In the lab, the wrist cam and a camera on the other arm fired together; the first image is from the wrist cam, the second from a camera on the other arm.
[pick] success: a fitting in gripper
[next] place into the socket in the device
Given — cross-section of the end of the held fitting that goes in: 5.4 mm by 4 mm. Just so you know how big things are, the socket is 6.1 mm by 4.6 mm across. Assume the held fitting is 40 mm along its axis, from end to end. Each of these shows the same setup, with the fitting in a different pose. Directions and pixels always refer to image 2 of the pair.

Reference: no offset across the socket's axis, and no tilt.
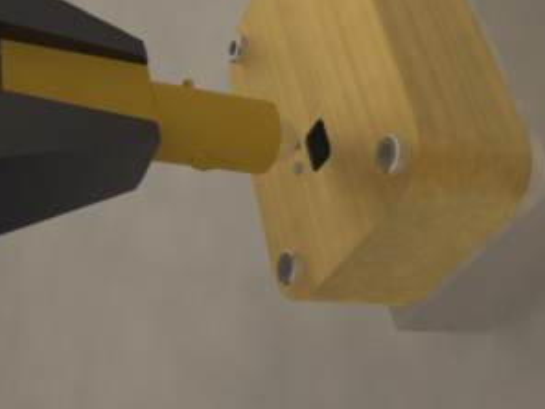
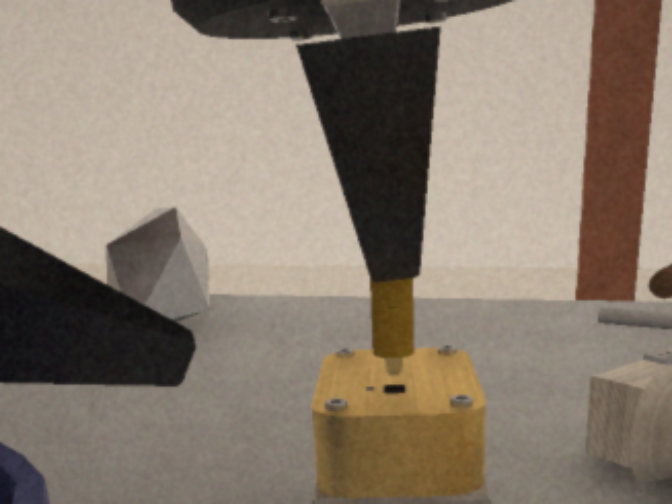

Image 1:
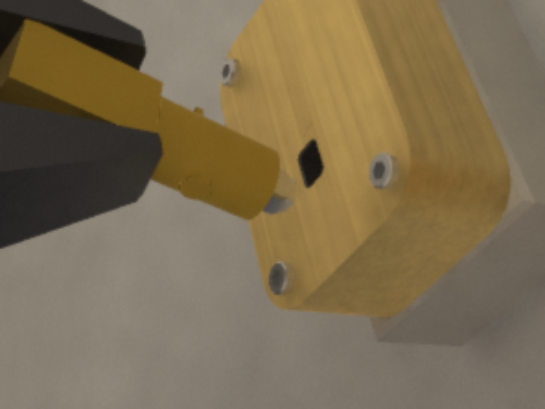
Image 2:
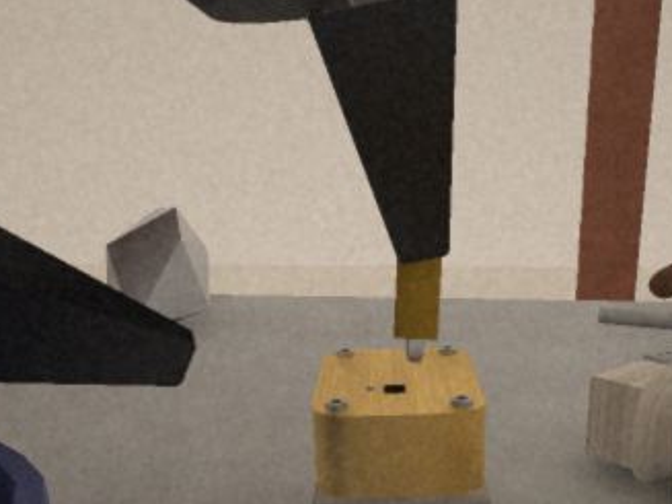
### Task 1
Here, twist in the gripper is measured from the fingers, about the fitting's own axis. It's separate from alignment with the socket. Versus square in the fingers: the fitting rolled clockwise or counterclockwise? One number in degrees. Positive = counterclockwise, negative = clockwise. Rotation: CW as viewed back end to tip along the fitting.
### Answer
0
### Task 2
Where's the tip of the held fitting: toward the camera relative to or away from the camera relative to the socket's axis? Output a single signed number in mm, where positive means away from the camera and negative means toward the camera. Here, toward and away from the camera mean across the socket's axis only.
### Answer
-10.8
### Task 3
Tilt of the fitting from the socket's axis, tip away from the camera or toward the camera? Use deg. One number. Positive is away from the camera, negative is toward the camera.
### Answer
-14
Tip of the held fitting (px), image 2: (414, 362)
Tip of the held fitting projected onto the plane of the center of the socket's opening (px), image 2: (415, 404)
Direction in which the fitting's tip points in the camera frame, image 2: [-0.05, 0.99, 0.15]

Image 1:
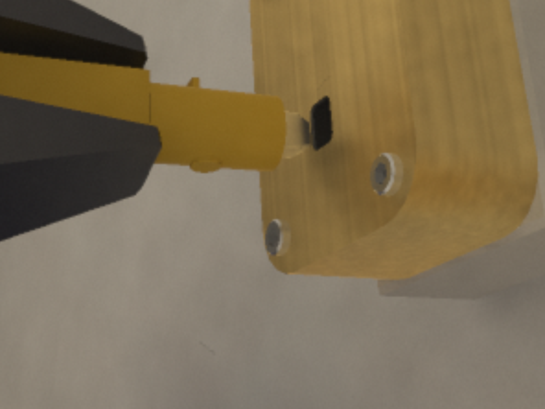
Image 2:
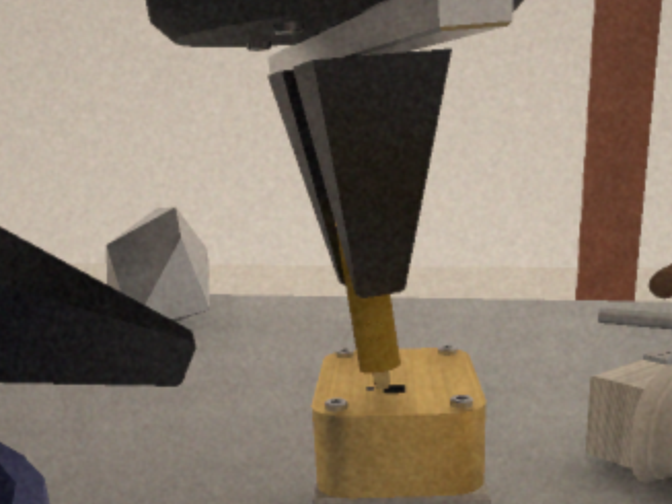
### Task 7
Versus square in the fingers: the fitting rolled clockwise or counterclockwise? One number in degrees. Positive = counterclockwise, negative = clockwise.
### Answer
-16
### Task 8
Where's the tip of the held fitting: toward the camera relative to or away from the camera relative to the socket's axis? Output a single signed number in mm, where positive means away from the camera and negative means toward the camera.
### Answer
-1.1
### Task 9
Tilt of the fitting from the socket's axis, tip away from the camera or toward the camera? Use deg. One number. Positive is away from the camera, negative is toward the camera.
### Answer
0
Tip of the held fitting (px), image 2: (383, 386)
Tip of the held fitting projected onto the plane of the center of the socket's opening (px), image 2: (383, 390)
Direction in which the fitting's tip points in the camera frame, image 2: [0.15, 0.91, 0.38]

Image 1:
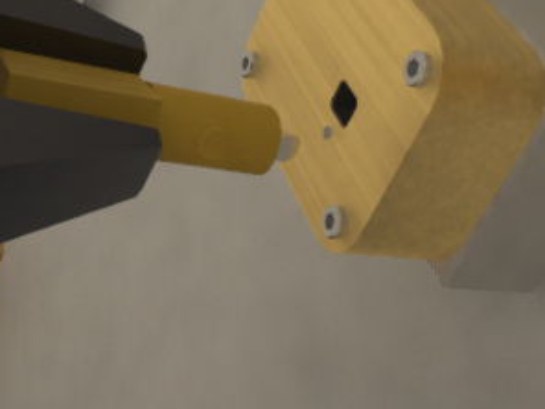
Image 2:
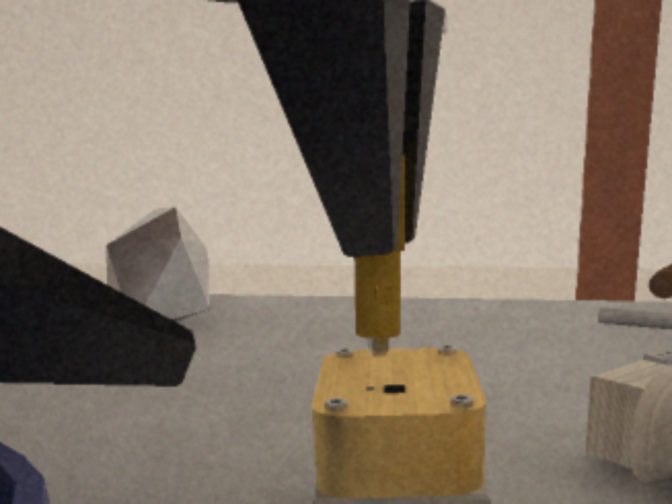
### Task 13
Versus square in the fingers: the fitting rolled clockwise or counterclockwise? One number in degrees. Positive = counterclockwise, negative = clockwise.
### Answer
31
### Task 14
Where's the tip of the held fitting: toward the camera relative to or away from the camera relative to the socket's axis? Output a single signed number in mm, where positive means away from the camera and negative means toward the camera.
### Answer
-7.8
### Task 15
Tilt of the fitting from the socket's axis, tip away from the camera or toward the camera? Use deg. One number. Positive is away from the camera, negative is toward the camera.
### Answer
0
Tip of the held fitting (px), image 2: (378, 354)
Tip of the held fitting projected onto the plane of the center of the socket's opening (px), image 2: (379, 400)
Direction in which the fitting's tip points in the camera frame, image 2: [0.00, 0.92, 0.39]

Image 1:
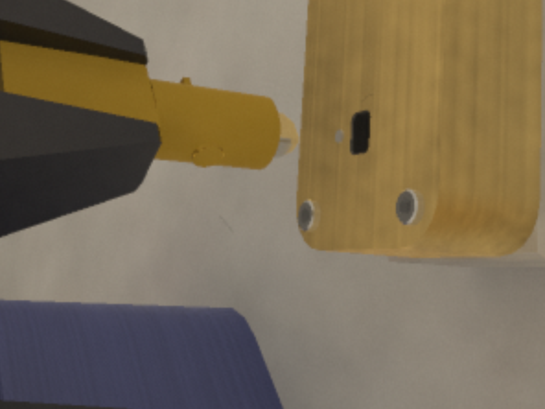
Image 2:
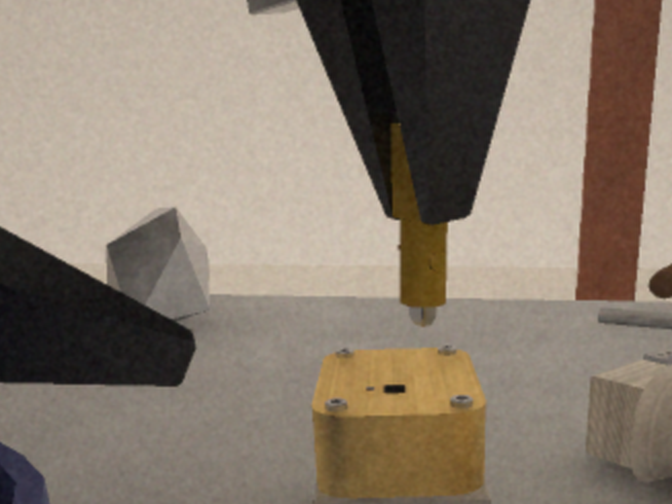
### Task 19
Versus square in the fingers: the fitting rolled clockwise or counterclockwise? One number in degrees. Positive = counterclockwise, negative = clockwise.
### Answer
2
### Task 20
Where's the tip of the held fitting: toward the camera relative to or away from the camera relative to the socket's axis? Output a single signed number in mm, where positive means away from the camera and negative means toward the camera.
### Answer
-3.3
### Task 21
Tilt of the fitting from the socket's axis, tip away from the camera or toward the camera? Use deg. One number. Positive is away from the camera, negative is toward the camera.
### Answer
1
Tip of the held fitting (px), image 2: (422, 324)
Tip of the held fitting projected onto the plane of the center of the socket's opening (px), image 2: (423, 392)
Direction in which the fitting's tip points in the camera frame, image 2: [0.01, 0.91, 0.41]
